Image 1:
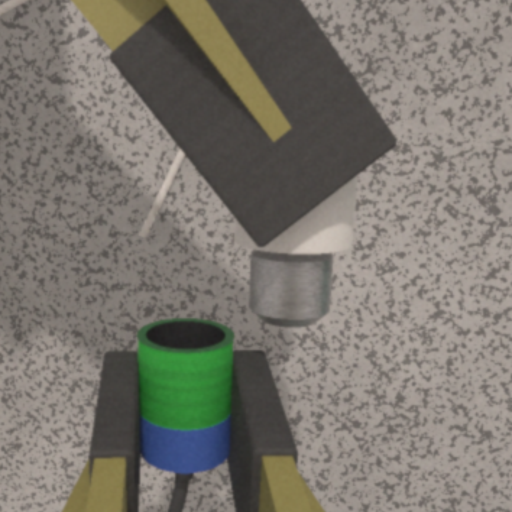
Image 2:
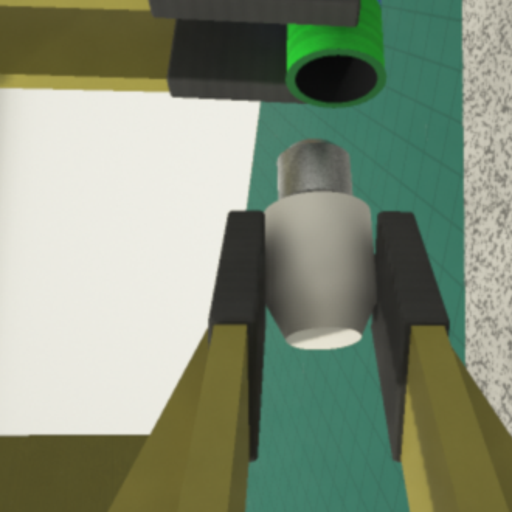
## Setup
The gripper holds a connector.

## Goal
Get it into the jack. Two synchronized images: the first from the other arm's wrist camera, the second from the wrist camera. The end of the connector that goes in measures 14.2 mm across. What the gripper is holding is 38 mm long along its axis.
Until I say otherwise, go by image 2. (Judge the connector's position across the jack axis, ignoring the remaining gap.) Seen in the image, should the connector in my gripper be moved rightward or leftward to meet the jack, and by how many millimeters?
Rightward, 4.5 mm

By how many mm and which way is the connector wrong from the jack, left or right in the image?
4.5 mm left

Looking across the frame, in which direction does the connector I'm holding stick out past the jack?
To the left.

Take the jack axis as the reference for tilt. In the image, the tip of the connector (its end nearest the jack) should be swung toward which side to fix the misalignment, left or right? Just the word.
right

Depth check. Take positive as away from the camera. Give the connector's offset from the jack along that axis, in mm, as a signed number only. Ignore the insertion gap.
+17.9
